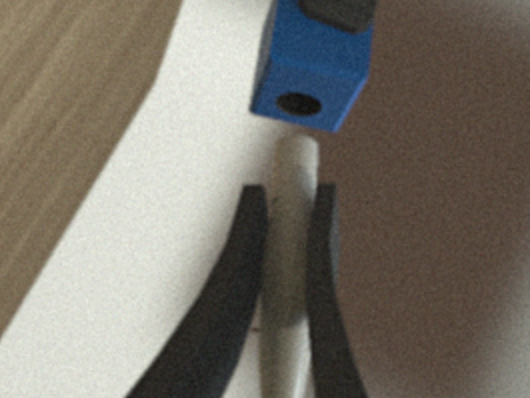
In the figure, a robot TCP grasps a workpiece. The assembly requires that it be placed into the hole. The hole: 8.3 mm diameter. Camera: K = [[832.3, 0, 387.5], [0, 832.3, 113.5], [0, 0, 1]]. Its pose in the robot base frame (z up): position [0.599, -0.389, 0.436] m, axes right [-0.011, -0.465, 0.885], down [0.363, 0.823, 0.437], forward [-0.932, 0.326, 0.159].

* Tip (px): (296, 144)
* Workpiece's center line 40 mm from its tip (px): (283, 369)
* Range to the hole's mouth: 15.8 cm
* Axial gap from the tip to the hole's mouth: 9.3 mm
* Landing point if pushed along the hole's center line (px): (302, 101)
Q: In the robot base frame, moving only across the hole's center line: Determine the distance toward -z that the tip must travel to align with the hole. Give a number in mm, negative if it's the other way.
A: 0.2
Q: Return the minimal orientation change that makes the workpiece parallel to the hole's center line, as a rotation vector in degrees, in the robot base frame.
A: [-2, 3, 0]
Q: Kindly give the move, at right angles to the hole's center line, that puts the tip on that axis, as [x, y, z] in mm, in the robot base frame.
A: [-0.9, 1.4, -0.2]
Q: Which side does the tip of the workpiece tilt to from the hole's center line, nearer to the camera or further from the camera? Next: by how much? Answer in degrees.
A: Nearer, 1°
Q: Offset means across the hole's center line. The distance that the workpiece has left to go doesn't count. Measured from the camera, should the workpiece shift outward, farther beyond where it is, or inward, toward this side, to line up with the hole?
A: Outward
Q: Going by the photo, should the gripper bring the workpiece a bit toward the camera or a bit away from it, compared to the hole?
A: A bit away from the camera, 1.6 mm.
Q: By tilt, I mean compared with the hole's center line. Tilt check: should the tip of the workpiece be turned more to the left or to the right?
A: right
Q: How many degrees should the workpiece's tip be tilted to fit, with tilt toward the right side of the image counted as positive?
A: 4°
